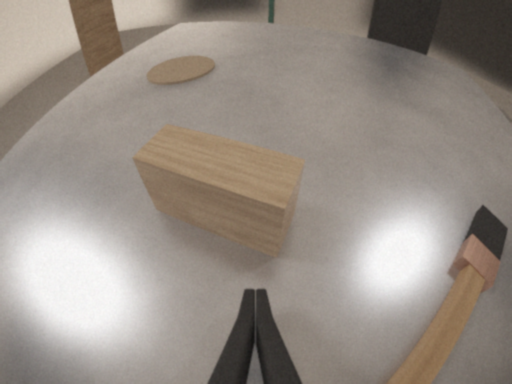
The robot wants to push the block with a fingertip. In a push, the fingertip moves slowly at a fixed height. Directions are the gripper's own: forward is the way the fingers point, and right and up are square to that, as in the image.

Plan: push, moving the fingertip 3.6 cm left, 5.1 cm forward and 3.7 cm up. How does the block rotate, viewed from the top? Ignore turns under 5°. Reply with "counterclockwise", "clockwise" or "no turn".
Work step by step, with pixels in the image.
The push goes from [255, 304] to [197, 202].
In the image, it goes mostly up.
The center of mass is at [218, 188]. Projected to the push's height, it's at [220, 199].
The push's line passes left of the center of mass.
Pushing up, left of the center of mass, turns it clockwise.
Answer: clockwise

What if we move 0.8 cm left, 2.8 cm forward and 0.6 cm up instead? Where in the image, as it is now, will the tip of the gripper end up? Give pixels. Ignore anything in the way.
[241, 266]

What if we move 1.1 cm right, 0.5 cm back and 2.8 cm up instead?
[280, 259]
